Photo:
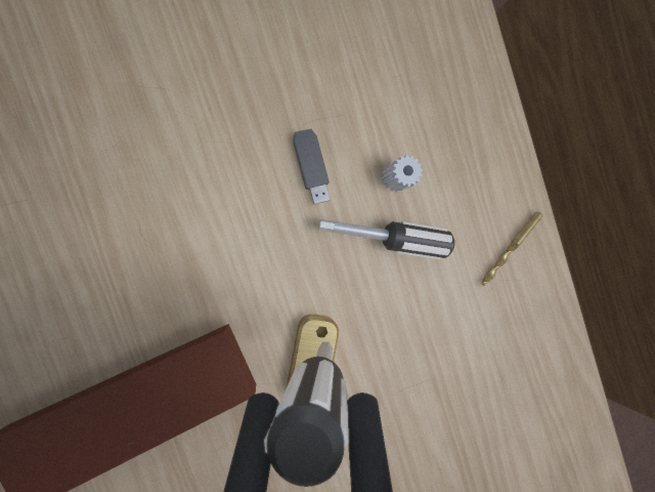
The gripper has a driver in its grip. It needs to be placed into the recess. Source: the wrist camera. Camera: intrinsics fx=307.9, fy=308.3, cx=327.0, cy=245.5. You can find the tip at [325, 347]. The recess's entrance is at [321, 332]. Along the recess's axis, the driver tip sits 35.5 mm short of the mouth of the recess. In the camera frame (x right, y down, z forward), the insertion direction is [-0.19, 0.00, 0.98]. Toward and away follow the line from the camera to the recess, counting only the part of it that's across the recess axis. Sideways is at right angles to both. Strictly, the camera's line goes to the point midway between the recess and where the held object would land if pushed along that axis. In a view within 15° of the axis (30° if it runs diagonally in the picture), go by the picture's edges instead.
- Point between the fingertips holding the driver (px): [312, 403]
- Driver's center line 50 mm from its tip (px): [319, 379]
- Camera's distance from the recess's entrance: 22.6 cm
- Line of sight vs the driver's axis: 15 degrees
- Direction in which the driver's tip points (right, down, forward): [0.05, 0.06, 1.00]
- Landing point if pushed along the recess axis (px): [316, 331]
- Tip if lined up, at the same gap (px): [331, 348]
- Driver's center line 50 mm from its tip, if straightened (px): [346, 384]
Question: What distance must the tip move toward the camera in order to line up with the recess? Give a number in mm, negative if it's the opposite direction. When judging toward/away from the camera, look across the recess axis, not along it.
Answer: -3
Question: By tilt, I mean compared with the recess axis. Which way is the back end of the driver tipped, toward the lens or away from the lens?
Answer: Toward the lens
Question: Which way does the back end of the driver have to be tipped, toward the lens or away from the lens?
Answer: Away from the lens
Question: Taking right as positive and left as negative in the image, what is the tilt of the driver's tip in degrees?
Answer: 10°
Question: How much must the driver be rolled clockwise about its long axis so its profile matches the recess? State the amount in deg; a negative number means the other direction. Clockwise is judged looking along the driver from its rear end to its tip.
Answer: 11
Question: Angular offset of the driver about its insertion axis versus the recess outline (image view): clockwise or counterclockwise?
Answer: counterclockwise
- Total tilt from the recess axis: 14 degrees
